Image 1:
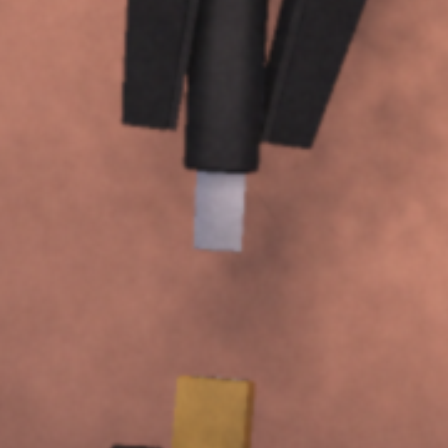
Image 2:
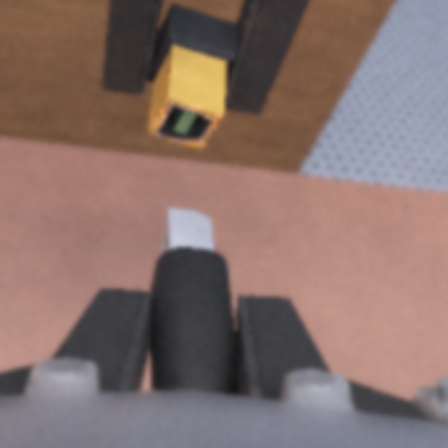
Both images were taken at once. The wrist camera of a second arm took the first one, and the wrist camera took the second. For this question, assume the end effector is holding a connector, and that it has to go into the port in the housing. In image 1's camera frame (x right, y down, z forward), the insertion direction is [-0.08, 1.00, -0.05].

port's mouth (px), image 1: (218, 378)
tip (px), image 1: (217, 247)
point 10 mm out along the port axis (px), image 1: (223, 313)
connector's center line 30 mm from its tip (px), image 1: (227, 46)
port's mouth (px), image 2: (185, 125)
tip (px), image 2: (186, 227)
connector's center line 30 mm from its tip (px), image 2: (193, 364)
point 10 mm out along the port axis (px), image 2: (182, 169)
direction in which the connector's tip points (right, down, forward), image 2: [-0.06, -0.60, 0.80]
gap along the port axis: 20 mm
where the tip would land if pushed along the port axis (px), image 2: (192, 135)
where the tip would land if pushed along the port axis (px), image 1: (206, 377)
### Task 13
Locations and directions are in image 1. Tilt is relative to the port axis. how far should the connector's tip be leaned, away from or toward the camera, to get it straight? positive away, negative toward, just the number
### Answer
-17°
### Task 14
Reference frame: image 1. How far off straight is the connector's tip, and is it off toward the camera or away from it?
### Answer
17°, away from the camera
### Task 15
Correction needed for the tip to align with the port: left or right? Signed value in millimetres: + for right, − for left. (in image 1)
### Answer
2
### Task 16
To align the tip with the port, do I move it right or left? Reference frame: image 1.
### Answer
right
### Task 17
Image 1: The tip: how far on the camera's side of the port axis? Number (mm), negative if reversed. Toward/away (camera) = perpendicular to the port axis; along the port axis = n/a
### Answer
-3
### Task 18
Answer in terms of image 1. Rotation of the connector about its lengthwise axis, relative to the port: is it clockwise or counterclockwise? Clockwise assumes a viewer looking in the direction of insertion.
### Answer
counterclockwise
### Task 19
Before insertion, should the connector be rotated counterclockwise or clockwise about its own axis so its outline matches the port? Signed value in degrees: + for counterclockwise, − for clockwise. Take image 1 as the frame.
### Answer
-10
